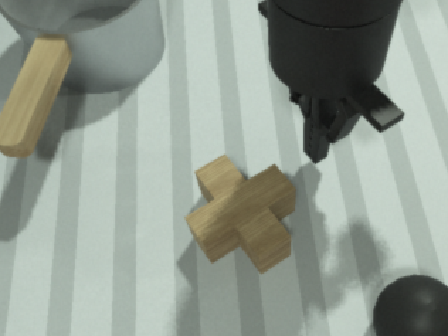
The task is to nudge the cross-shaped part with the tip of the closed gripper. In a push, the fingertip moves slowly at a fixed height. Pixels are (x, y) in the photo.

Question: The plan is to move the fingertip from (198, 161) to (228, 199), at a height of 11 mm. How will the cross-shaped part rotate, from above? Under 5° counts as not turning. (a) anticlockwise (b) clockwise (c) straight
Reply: c

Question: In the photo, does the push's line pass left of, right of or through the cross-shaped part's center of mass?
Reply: Through it

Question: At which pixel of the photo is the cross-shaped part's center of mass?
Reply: (243, 214)

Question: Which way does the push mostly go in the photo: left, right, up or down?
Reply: down
